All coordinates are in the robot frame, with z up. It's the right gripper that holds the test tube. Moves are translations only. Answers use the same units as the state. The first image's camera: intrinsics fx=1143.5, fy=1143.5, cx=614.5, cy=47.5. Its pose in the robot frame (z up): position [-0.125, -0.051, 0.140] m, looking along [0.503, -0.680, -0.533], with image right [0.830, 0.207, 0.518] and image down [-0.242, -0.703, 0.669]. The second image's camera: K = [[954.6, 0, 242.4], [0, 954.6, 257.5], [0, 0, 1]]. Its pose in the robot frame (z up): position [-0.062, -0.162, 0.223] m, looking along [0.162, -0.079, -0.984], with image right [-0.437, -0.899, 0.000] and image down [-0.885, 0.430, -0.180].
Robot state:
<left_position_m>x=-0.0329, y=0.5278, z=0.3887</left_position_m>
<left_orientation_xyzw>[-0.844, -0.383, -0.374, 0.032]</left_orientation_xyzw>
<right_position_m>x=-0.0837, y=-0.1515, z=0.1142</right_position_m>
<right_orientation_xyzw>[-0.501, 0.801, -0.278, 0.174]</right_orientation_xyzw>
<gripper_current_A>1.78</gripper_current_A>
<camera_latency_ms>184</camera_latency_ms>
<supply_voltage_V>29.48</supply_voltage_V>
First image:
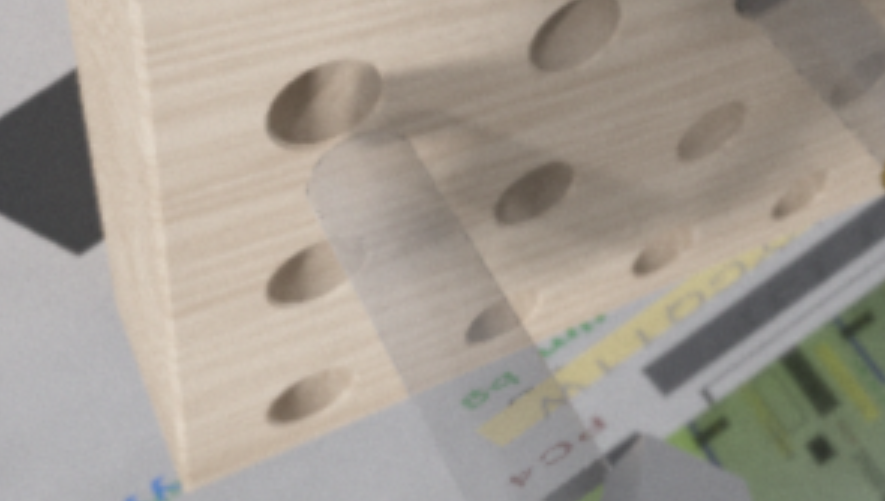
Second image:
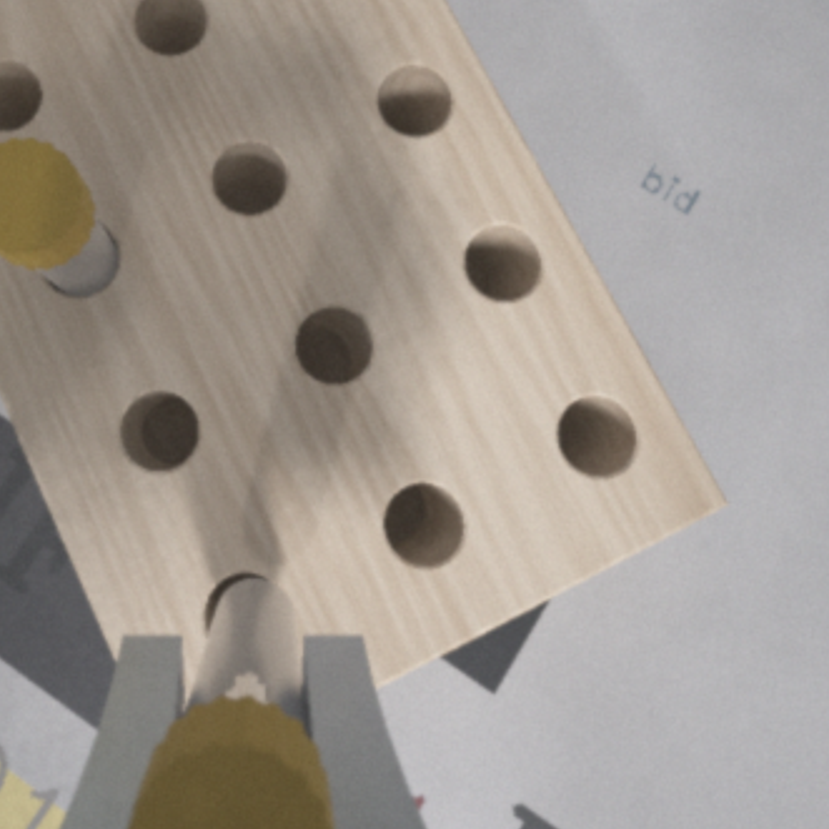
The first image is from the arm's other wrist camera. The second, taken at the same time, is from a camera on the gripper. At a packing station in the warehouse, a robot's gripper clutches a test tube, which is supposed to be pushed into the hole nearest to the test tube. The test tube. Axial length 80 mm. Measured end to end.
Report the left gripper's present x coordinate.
-0.0329
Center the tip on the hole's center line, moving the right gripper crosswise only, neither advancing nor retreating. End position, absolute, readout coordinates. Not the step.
x=-0.0839, y=-0.1497, z=0.1142
